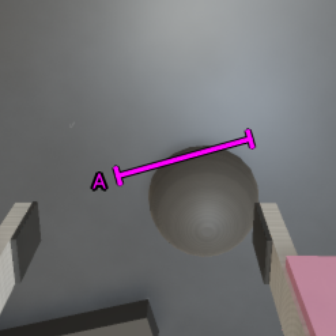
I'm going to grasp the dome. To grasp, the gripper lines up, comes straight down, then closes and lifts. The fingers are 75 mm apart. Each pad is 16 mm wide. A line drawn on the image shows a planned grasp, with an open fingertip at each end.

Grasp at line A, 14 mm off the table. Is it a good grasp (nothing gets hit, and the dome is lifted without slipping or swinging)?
No.
